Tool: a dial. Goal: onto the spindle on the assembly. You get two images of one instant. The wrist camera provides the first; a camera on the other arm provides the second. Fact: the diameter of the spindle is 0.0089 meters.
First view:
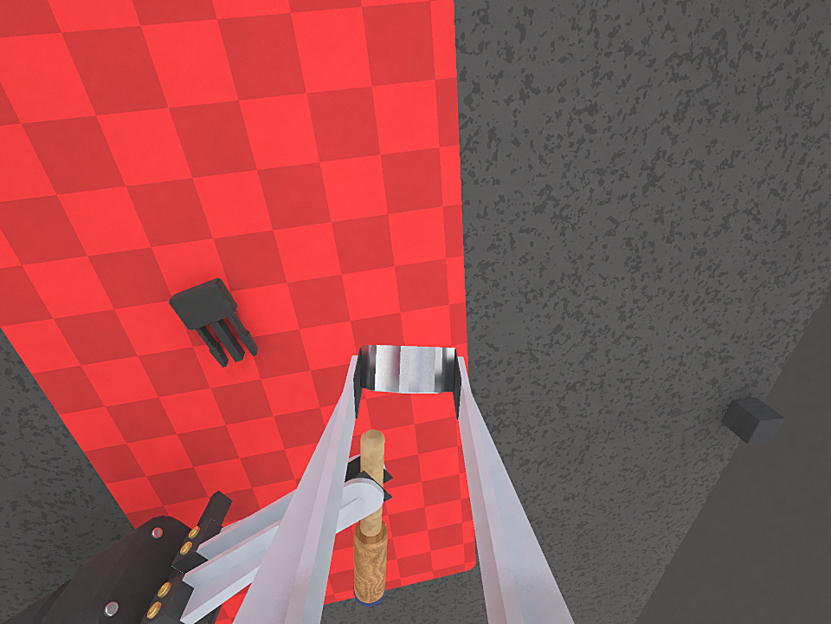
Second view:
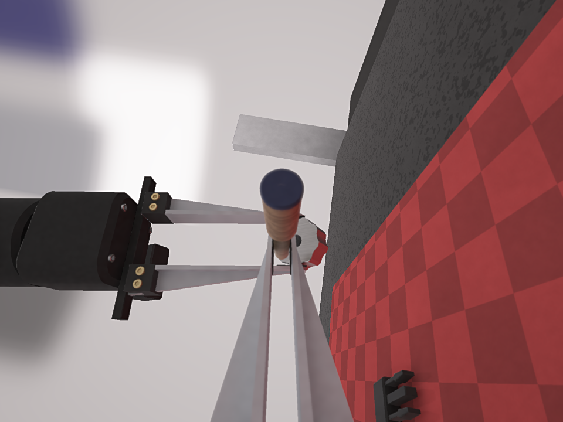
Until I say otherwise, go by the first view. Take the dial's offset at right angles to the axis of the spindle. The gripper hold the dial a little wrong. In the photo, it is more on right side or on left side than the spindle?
Right side
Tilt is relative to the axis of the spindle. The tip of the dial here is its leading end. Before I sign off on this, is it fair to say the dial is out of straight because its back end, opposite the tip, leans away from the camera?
Yes
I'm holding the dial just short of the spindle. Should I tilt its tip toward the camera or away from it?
Away from the camera.
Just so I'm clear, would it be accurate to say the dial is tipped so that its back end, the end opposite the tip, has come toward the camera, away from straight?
No
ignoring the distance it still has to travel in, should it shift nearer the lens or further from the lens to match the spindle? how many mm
nearer the lens, 9.6 mm
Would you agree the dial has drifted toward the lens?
No
